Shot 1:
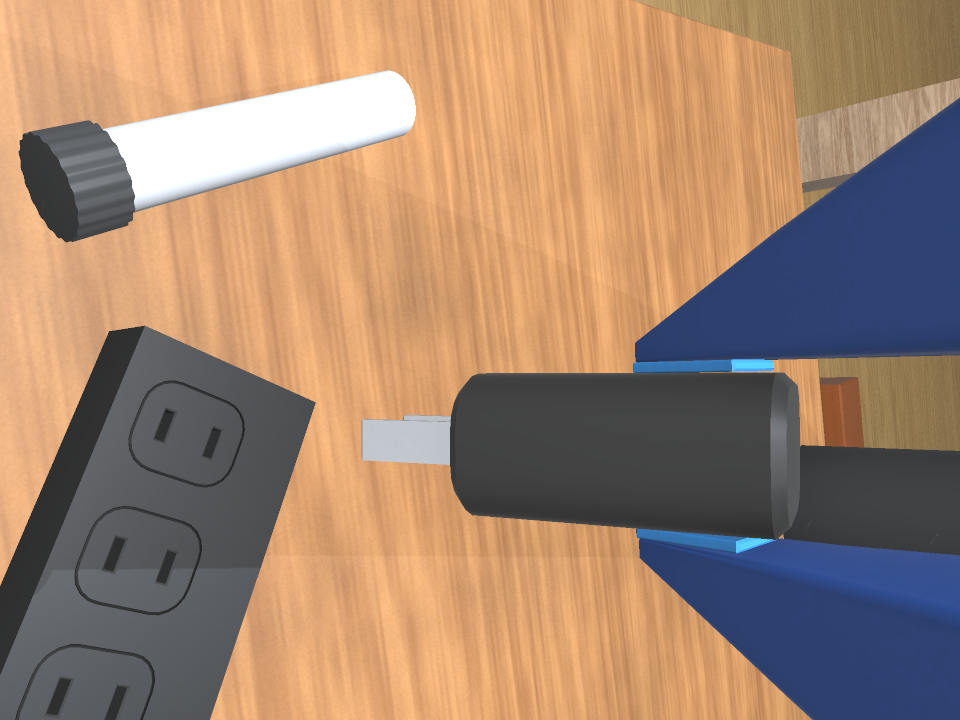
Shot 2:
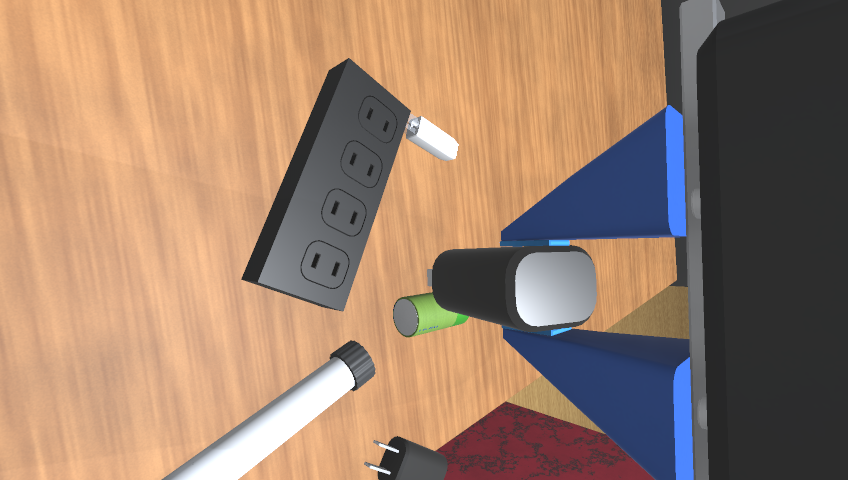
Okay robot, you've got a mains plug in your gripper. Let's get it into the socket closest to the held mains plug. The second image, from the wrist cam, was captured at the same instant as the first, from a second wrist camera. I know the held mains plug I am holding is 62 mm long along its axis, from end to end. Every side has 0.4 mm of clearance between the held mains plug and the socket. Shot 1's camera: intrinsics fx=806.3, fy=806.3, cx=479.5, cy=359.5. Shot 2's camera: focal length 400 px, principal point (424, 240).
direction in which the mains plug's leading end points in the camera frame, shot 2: [-0.40, 0.04, 0.92]
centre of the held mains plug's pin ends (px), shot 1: (384, 436)
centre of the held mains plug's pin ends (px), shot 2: (443, 276)
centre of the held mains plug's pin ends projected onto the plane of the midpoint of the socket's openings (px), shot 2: (334, 269)
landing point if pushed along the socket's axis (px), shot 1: (169, 425)
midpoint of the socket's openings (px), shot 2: (326, 264)
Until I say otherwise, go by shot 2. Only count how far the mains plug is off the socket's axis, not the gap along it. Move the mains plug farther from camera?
No
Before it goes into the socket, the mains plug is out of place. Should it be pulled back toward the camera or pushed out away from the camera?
Pulled back
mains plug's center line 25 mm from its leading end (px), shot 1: (527, 441)
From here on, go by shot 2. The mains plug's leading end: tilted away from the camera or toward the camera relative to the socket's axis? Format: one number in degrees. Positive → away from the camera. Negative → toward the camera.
20
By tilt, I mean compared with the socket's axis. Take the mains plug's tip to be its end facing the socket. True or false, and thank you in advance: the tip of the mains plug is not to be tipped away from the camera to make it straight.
True
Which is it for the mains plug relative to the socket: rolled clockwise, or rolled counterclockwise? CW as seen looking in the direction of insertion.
counterclockwise
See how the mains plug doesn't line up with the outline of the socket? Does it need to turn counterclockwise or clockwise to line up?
clockwise
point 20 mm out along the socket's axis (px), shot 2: (347, 266)
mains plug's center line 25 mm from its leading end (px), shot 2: (477, 280)
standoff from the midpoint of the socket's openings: 80.3 mm
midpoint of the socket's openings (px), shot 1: (189, 434)
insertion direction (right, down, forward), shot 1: [-0.71, 0.03, 0.71]
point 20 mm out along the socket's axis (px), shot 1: (230, 437)
